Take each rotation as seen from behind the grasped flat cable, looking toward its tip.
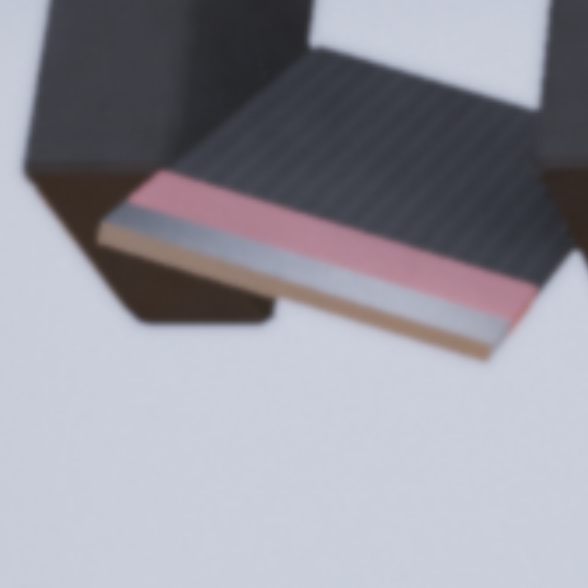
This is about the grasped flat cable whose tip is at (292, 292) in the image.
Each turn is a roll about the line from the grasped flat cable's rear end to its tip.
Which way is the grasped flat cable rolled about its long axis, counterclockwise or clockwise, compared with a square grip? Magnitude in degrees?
Counterclockwise, 18°

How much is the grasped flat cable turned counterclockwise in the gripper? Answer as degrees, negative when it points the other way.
+18
